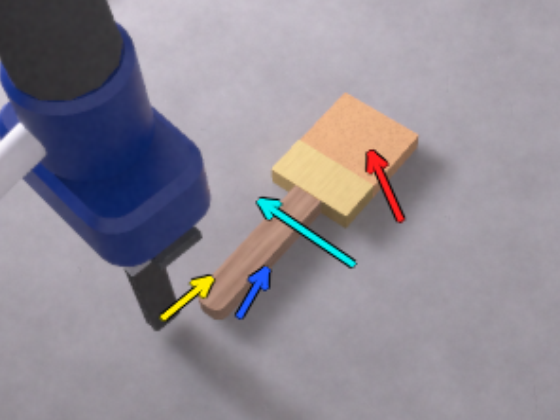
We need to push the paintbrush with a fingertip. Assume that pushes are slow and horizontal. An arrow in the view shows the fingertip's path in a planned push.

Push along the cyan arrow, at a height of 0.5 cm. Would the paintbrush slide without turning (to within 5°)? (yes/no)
no

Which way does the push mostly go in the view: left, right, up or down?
left
